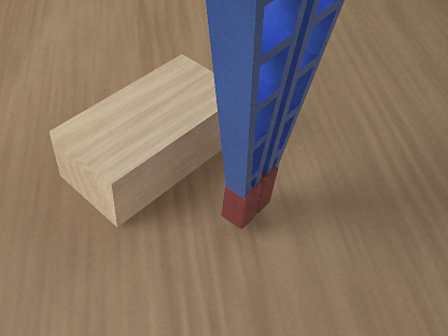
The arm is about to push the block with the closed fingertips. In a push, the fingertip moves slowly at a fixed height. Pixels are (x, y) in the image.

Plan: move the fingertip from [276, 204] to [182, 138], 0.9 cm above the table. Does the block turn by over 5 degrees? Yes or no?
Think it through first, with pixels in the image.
In the image, it goes mostly left.
The center of mass is at [152, 134]. Projected to the push's height, it's at [152, 140].
The push's line passes above the center of mass.
Pushing left, above the center of mass, turns it counterclockwise.
Answer: Yes
